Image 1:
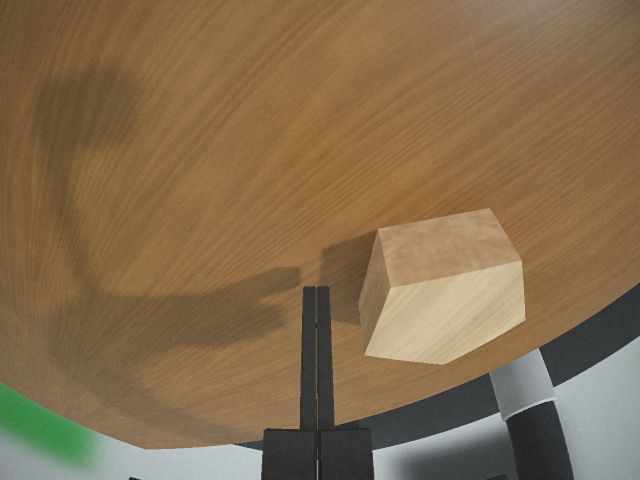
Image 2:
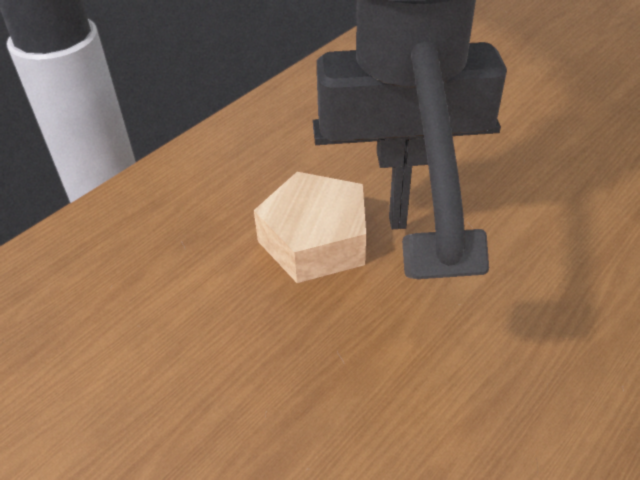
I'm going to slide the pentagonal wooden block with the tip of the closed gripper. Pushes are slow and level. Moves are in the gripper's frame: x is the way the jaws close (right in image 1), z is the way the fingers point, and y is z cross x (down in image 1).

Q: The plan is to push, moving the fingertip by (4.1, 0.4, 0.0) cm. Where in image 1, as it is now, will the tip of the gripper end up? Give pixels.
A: (406, 297)

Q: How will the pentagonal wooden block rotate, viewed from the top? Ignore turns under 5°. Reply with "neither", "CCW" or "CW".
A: neither
